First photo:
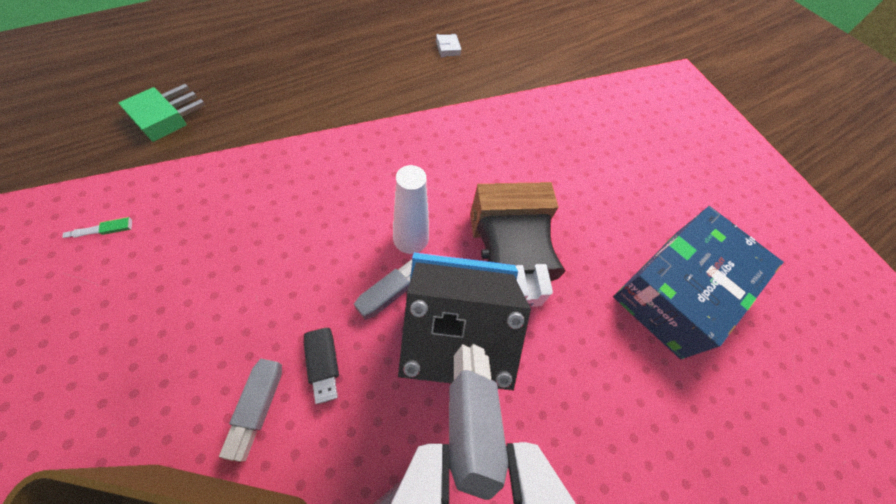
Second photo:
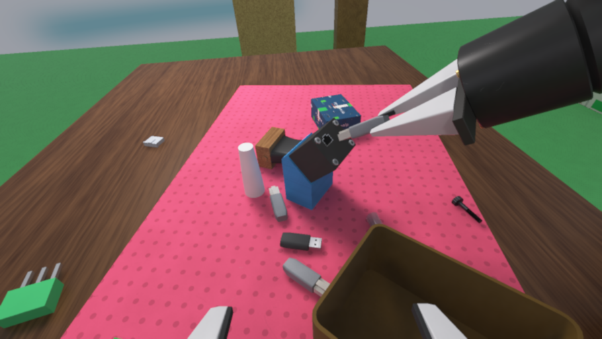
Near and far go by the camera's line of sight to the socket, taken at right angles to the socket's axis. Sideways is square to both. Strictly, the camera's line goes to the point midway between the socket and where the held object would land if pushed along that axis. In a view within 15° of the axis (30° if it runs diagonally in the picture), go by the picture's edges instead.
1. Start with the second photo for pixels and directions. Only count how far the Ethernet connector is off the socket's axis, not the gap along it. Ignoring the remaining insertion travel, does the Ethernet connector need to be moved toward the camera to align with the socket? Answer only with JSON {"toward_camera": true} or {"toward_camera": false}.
{"toward_camera": true}

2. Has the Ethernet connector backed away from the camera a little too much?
Yes

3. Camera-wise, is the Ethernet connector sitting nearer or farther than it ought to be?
farther

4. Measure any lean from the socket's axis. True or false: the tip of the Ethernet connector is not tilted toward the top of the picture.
False

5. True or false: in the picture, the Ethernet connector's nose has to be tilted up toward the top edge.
False

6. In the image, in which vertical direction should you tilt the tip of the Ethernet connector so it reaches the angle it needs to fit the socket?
Down

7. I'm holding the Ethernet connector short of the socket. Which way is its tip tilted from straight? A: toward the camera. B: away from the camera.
A

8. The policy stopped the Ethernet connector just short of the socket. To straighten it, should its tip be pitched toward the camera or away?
Its tip should be pitched away from the camera.

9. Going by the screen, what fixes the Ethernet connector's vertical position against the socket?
Bring it higher

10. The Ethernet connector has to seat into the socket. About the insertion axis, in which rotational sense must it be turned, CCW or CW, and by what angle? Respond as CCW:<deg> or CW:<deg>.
CCW:22

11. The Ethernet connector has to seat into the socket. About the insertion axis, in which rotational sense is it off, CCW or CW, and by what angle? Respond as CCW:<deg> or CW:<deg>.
CW:22
